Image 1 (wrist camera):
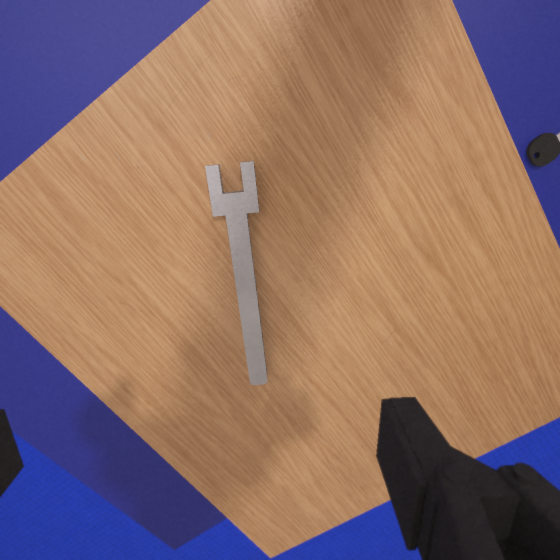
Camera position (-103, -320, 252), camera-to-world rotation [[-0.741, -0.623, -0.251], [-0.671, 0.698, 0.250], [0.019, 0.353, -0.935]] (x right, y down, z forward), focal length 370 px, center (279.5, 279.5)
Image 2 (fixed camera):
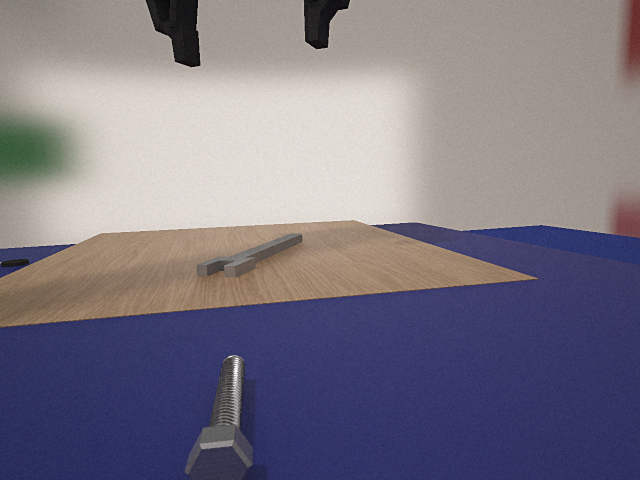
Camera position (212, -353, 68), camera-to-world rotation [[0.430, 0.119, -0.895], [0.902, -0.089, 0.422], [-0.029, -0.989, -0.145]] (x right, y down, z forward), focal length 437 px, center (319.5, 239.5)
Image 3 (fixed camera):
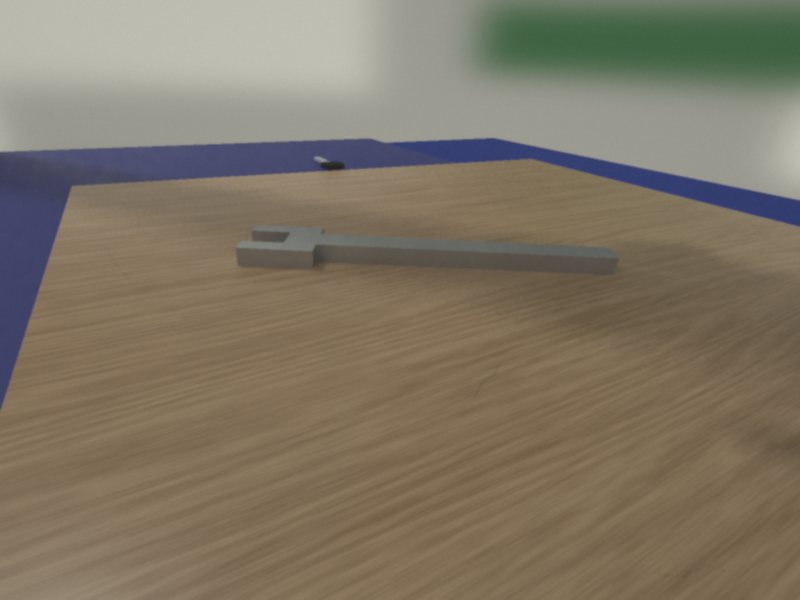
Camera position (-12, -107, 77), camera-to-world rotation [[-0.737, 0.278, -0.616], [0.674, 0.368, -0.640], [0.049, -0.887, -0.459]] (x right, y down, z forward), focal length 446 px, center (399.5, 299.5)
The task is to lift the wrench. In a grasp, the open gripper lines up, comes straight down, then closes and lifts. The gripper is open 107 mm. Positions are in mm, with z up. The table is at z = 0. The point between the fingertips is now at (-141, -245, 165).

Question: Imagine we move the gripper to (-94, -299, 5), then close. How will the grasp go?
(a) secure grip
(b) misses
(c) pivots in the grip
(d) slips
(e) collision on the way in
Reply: a
